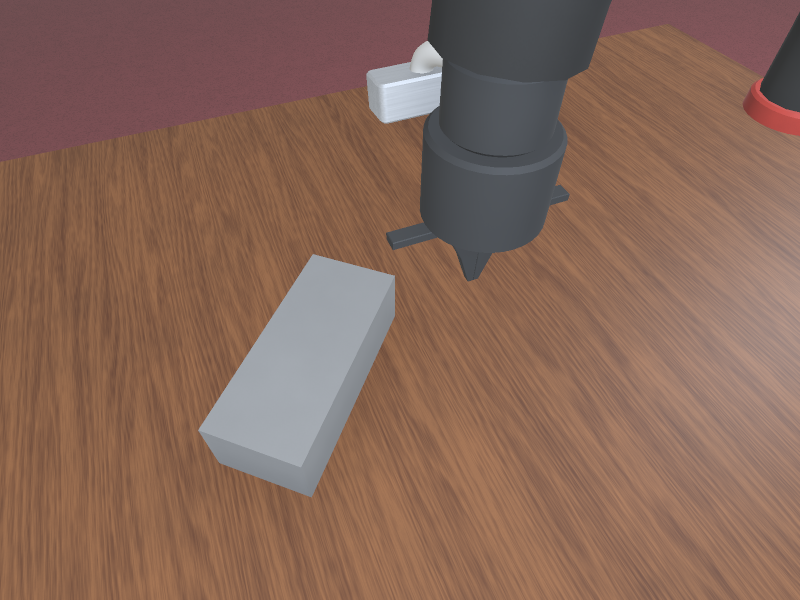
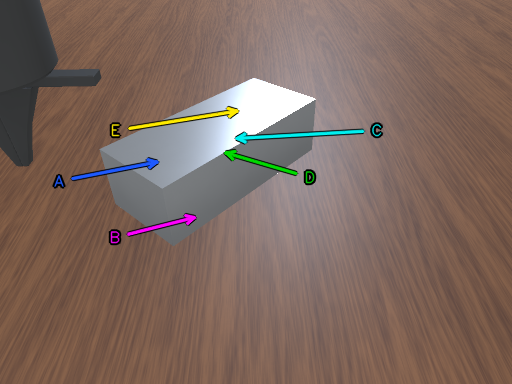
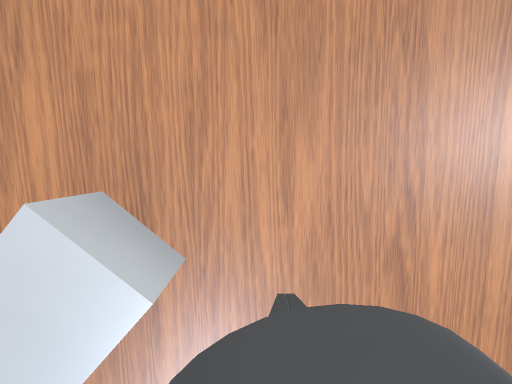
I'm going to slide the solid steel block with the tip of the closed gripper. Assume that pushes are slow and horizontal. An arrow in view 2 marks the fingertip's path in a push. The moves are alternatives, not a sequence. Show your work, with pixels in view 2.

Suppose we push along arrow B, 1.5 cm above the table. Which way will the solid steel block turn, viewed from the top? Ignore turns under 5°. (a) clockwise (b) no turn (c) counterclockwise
Center of mass: (219, 149)
Path: (128, 234) to (194, 217)
Looking along the push, its line passes 5.5 cm right of the center of mass.
Pushing on the right turns it counterclockwise.
Answer: c

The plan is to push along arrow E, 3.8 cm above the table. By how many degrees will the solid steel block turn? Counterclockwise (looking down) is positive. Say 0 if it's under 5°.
Center of mass: (219, 149)
Path: (129, 128) to (236, 111)
Looking along the push, its line passes 1.9 cm left of the center of mass.
Pushing on the left turns it clockwise.
Answer: -14
